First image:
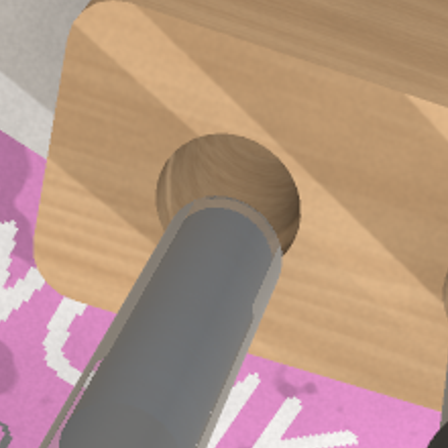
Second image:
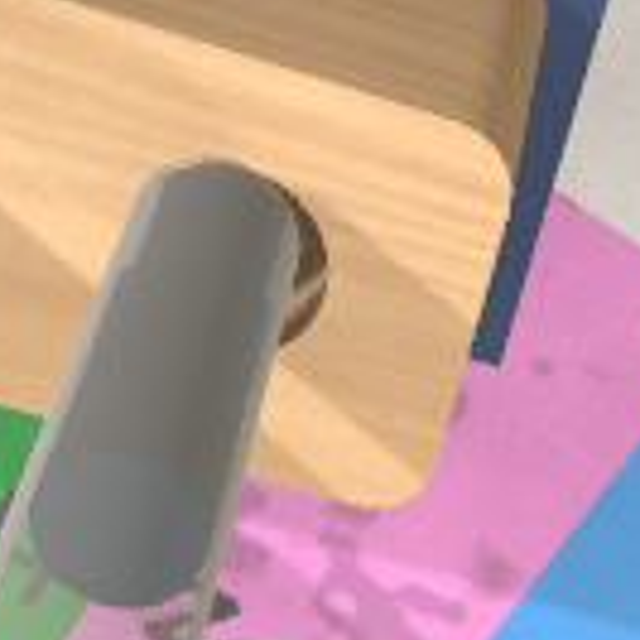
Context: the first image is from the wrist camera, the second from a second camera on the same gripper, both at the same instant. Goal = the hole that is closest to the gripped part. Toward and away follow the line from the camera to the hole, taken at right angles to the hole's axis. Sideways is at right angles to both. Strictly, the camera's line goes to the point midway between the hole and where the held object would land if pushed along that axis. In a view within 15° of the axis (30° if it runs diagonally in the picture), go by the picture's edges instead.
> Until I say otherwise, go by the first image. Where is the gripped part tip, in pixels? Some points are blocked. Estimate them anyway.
[225, 250]
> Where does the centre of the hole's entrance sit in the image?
[228, 206]
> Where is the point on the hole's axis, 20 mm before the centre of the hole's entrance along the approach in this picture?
[199, 276]
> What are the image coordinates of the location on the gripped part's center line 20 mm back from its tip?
[187, 325]
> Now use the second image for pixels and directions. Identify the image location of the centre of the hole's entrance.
[226, 262]
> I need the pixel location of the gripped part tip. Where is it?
[215, 234]
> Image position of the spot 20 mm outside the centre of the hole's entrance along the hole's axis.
[183, 369]
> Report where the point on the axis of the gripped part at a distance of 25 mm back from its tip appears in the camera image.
[171, 370]
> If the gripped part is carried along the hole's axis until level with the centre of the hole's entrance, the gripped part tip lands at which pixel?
[223, 217]
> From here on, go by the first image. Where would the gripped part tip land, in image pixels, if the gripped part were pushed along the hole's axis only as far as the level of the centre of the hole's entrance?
[229, 238]
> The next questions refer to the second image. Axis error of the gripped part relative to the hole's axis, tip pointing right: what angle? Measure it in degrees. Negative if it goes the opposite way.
-2.0
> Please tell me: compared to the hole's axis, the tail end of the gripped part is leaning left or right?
right
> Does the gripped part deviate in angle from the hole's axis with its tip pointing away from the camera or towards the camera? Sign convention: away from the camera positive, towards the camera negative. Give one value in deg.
1.4
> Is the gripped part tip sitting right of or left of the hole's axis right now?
left
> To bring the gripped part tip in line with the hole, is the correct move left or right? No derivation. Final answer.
right
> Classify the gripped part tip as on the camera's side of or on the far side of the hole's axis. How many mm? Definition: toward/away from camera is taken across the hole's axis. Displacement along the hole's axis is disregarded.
3.5 mm to the camera's side
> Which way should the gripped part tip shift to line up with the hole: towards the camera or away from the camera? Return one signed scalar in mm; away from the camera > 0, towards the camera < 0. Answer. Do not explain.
3.5
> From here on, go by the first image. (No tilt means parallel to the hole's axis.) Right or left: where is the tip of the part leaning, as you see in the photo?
right
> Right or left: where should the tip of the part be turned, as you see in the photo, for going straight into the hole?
left
